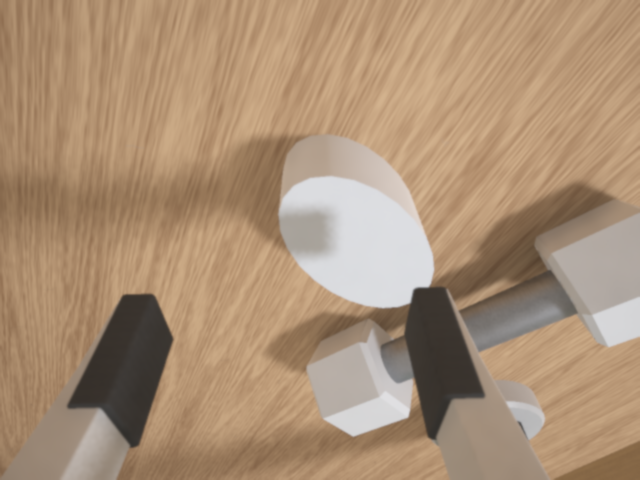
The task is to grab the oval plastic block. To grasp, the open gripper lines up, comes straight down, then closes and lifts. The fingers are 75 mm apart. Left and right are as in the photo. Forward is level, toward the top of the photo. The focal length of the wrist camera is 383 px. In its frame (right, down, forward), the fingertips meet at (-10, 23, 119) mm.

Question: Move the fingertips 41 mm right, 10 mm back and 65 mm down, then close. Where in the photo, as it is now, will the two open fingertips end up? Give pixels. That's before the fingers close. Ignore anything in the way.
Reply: (302, 217) and (465, 213)

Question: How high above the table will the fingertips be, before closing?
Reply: 12 mm

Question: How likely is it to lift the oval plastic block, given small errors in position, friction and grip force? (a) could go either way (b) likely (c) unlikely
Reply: c

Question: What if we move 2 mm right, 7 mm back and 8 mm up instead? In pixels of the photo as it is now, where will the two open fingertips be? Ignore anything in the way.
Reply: (169, 353) and (414, 347)

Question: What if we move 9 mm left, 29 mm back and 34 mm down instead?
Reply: (185, 297) and (361, 293)

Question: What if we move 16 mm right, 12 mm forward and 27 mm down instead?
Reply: (225, 232) and (442, 227)

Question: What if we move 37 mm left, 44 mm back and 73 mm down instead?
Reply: (157, 262) and (299, 259)

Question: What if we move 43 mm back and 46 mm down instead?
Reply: (217, 299) and (375, 295)

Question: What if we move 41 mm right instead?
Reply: (297, 315) and (538, 309)
